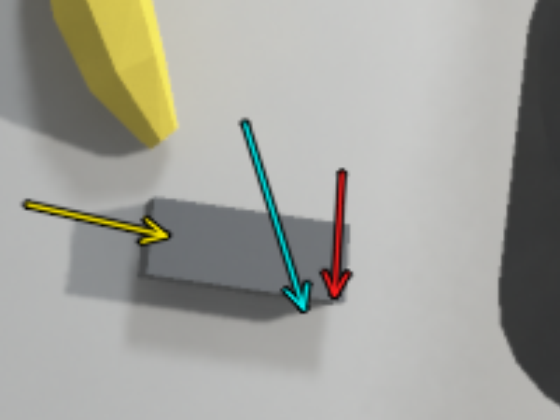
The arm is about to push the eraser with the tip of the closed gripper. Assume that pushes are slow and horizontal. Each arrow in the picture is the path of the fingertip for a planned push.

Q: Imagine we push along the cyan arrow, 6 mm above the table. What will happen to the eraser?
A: It slides, and turns clockwise by about 35° (seen from above).
